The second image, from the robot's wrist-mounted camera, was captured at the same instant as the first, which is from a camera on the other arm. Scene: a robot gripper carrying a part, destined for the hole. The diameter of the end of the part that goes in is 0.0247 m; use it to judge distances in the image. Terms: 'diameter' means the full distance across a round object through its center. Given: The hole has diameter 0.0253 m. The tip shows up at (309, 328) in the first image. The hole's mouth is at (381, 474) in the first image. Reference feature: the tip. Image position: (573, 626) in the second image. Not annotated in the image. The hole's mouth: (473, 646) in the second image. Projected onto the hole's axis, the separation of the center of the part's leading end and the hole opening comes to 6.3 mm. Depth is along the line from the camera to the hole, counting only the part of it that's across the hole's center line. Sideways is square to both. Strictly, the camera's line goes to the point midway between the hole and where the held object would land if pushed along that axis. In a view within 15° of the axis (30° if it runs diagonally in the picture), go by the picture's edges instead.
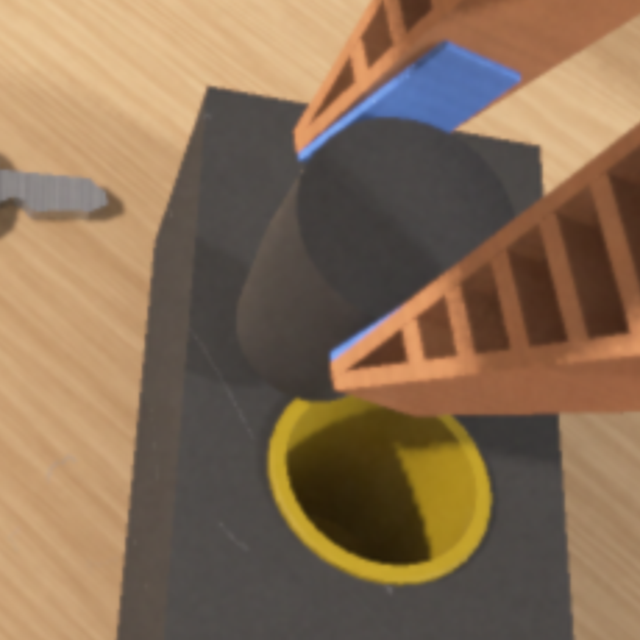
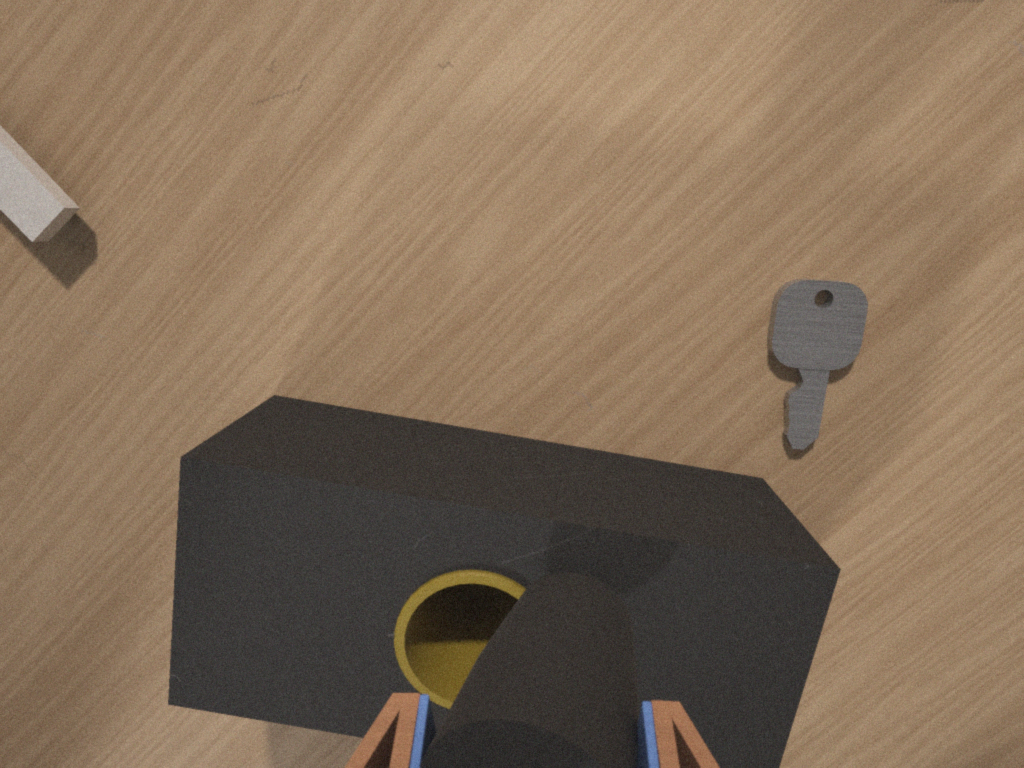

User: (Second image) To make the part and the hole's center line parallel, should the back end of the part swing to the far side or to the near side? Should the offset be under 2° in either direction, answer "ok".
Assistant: ok

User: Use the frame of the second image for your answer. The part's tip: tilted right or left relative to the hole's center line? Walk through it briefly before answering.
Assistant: Tip at (573, 626)
30 mm back along its center line: (535, 761)
If it were straight, that would be at (584, 763)
The difference has a component of 48.3 px left
At about 7.88 px/mm, that's 48.3 / 7.88 = 6.1 mm
Its back end leans asin(6.1 / 30) = 12° that way, so its tip points right
So: right

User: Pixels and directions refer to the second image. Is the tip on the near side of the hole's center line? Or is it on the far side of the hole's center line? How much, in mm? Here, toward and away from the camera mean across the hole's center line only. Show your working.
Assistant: The second image: tip at (573, 626), hole at (473, 646)
The first image: tip at (309, 328), hole at (381, 474)
Let g be the gap along the axis, d the offset away from the second image's camera, and s the offset to the right in the second image
s ≈ 17.4 mm
In the second image it looks -5.6 mm out along the axis: 0.57 g + 0.81 d - 0.09 s = -5.6
In the first image it looks -17.5 mm across the axis (right is positive): 0.83 d - 0.56 s = -17.5
Solving: g = 6.2 mm, d = -9.3 mm
So: near side, 9.3 mm
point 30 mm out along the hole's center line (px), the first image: (453, 358)
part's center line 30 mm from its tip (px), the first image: (383, 246)
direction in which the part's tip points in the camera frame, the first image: [-0.12, 0.45, 0.89]
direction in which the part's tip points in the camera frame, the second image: [0.25, -0.24, 0.94]
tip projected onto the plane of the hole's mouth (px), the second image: (571, 605)
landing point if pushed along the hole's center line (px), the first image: (298, 352)
